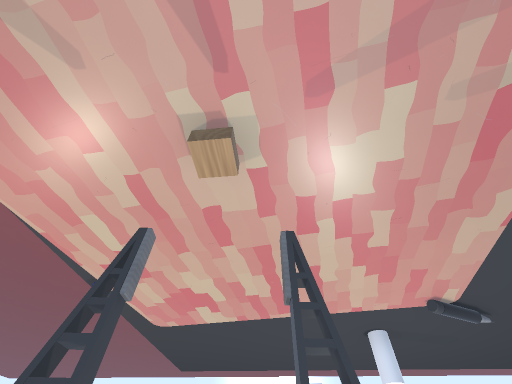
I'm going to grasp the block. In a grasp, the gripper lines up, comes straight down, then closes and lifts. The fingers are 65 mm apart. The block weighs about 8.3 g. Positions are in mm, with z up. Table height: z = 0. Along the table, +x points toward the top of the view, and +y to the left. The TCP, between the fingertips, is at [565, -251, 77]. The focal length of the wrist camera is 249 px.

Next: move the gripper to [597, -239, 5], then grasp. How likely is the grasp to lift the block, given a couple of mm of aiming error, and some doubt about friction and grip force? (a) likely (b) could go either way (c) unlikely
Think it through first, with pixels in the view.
Open fingertips: [158, 114] and [258, 116]
Their height above the table: 5 mm
Way in: clear.
Between the pads: nothing. They close 6 mm to the side of it.
Answer: c

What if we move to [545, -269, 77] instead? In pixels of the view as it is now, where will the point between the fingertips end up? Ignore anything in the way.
[252, 256]

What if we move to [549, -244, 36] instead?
[217, 202]
